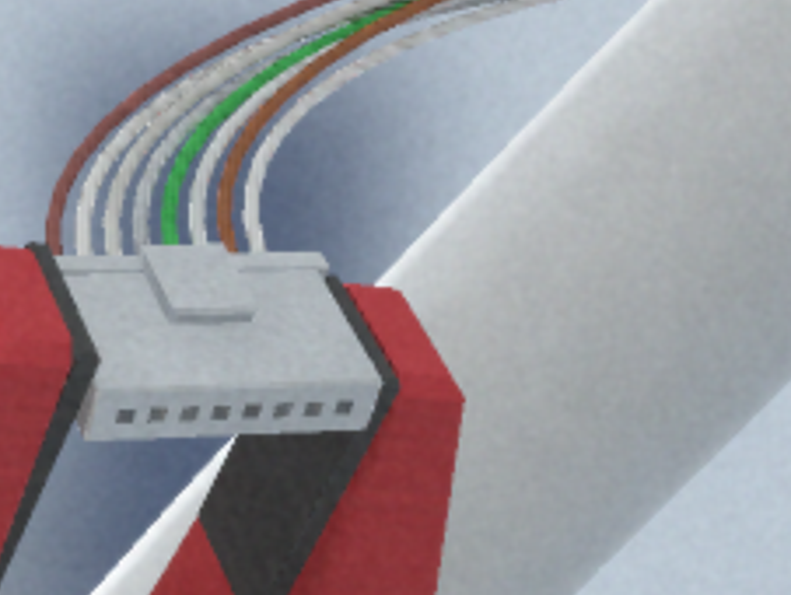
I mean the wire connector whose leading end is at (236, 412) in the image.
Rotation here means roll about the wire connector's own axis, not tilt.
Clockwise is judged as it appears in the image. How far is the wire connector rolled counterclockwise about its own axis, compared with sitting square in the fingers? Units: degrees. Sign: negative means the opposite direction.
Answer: 8
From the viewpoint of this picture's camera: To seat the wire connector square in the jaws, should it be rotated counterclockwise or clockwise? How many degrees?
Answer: Clockwise, 8 degrees
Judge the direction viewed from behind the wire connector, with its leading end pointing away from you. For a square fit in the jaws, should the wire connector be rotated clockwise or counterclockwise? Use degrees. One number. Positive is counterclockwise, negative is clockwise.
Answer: 8
